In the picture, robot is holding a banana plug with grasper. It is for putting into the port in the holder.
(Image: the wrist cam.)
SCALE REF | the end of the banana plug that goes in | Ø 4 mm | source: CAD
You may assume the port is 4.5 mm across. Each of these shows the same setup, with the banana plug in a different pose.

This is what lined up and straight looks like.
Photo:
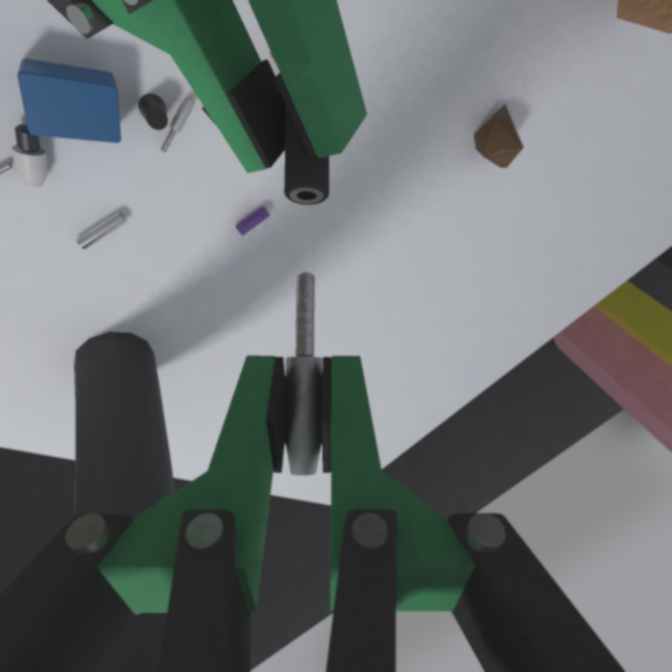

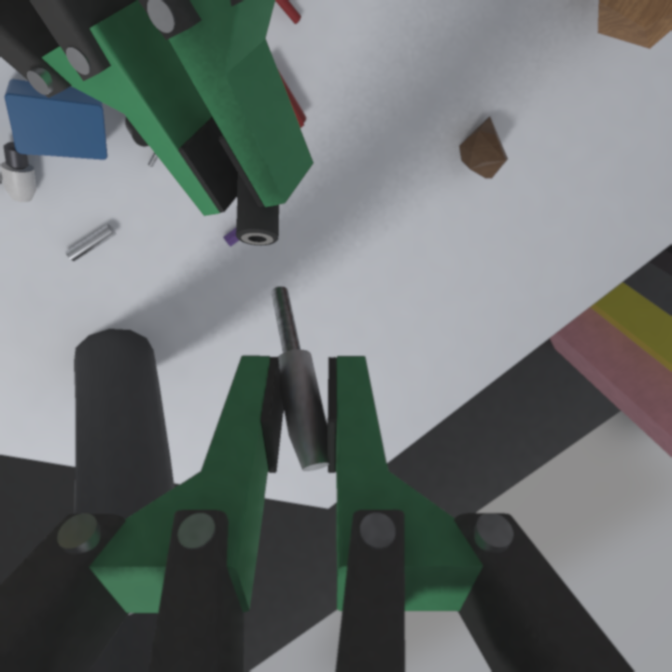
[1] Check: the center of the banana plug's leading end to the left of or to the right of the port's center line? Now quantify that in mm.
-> right, 5.3 mm

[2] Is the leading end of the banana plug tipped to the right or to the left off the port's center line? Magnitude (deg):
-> left, 10°

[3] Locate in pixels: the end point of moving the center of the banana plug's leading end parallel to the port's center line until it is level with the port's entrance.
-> (280, 239)

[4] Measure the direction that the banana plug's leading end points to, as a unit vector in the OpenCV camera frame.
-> [-0.23, -0.86, 0.46]

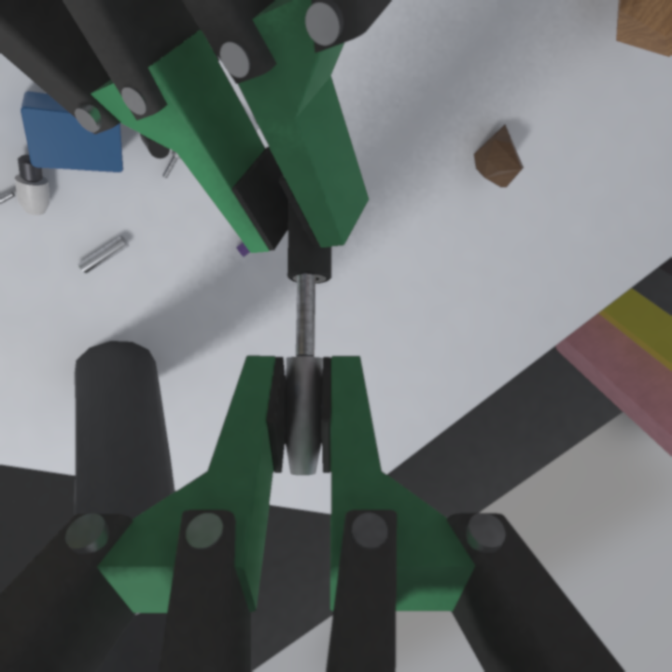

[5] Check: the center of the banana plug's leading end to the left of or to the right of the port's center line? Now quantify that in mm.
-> left, 0.7 mm

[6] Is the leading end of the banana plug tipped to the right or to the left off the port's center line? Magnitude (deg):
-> 0°

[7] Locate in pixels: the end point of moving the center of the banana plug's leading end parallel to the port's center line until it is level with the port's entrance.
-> (306, 273)

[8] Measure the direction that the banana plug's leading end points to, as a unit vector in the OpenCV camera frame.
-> [0.01, -0.99, 0.14]

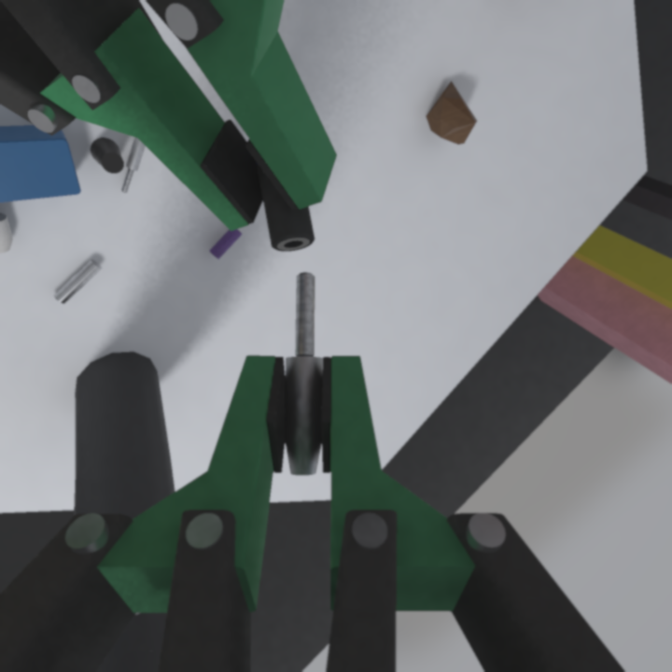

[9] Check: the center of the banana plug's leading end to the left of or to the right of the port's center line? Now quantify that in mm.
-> right, 1.4 mm

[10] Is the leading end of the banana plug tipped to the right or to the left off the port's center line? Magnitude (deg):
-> right, 11°

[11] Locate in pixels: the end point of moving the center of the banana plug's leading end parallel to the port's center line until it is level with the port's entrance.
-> (298, 237)

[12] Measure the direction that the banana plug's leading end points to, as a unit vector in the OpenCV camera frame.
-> [0.00, -0.99, 0.14]
